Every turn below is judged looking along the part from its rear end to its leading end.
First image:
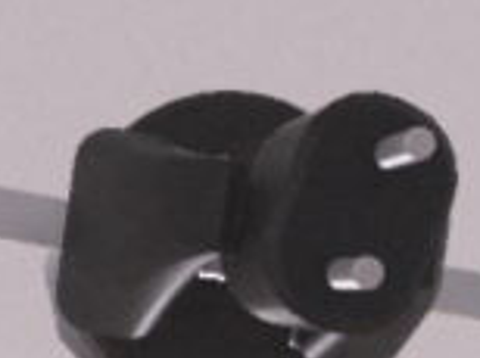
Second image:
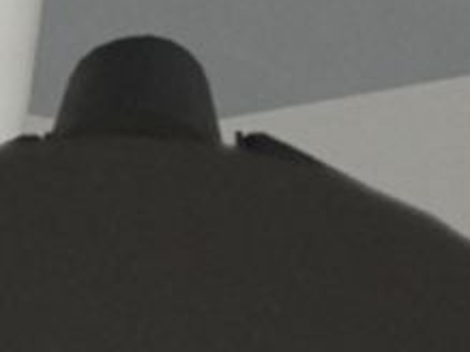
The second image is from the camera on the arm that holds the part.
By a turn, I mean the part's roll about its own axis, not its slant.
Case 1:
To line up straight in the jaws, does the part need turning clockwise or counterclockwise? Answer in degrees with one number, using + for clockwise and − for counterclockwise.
12.9

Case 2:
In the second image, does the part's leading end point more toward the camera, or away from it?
Away

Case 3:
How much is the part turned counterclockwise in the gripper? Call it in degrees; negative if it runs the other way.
12.9
